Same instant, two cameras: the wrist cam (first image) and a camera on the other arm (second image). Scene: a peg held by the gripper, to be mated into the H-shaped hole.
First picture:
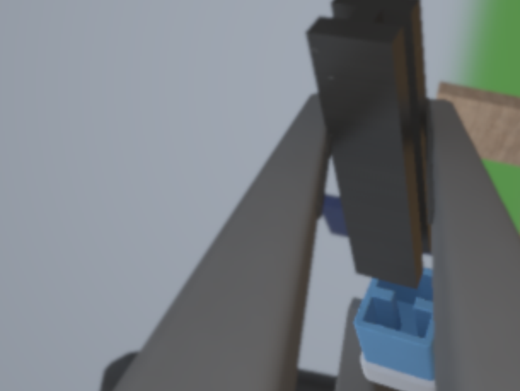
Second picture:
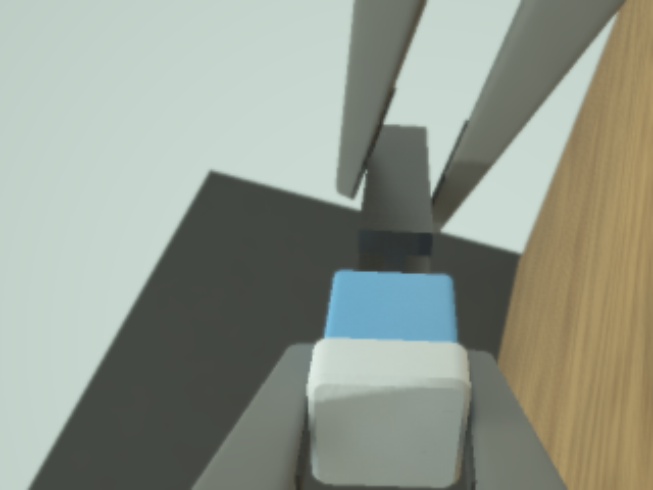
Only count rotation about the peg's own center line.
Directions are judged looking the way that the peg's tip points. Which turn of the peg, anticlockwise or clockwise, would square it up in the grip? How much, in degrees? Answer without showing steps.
19° anticlockwise
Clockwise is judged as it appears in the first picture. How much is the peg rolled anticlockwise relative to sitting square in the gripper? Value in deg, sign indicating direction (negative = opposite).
-19
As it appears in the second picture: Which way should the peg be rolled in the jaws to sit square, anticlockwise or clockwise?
Clockwise
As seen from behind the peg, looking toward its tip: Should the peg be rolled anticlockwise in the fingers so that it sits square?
Yes
